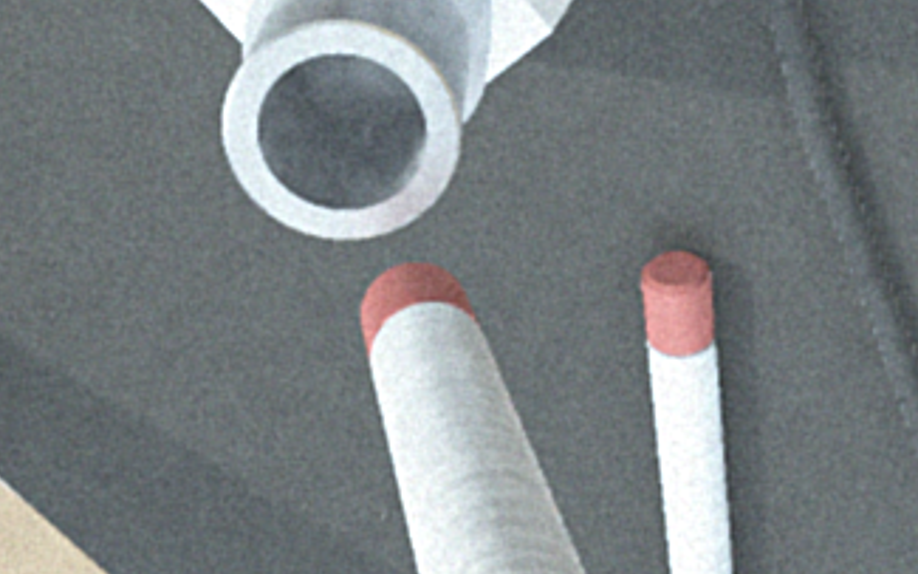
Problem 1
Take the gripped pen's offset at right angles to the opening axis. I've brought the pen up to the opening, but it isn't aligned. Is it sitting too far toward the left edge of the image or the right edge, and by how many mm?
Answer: The right edge, 9.8 mm
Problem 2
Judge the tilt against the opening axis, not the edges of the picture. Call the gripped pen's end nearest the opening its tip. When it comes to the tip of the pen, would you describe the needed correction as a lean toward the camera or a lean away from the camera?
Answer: Toward
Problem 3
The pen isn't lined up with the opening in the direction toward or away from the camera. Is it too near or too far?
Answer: Too far
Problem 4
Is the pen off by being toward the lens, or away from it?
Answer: Away from the lens, 15.3 mm.
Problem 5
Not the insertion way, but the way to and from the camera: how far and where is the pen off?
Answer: 15.3 mm too far from the camera
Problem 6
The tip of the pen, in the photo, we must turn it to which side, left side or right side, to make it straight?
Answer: right
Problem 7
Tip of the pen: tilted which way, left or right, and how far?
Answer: 8° to the left
